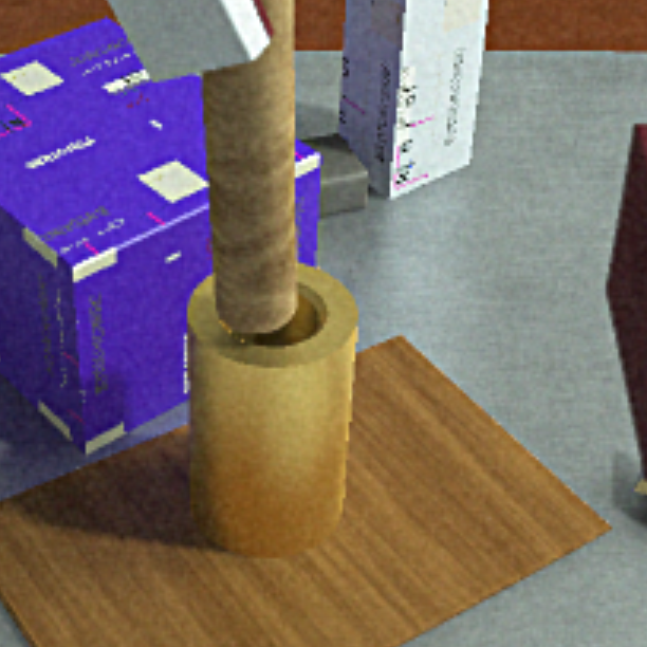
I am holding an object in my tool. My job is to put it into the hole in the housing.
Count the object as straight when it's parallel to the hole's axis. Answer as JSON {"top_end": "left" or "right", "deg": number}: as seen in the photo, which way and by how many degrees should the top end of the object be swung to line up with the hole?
{"top_end": "right", "deg": 2}
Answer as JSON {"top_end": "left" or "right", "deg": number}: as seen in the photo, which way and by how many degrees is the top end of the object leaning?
{"top_end": "left", "deg": 2}
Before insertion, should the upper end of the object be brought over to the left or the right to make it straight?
right
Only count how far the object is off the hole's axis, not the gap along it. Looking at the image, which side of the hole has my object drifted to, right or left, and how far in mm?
Left, 3.6 mm
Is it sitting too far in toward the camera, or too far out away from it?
Too far in toward the camera
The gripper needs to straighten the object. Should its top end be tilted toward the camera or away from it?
away
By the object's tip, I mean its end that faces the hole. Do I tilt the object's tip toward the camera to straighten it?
Yes.
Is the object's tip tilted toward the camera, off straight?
No.
